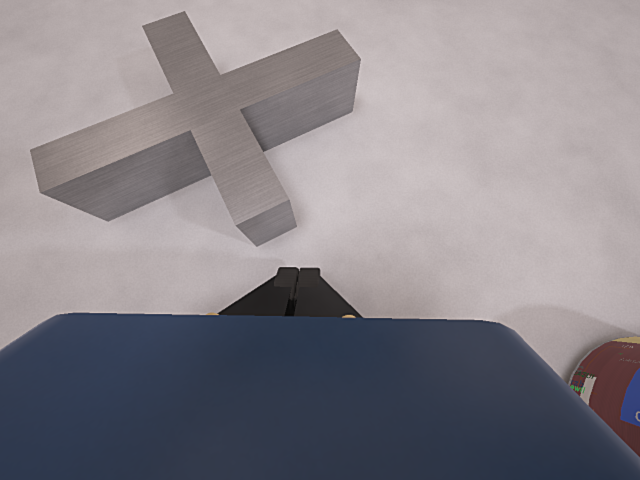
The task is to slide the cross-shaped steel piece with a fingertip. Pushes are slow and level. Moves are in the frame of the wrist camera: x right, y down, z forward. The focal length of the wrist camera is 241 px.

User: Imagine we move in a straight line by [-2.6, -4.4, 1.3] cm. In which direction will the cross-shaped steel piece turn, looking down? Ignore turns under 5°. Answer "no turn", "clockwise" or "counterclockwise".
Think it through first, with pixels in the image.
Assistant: The push goes from [299, 279] to [251, 190].
In the image, it goes mostly up.
The center of mass is at [220, 127]. Projected to the push's height, it's at [224, 134].
The push's line passes through the center of mass.
Pushing up, through the center of mass, slides it with almost no turn.
Answer: no turn
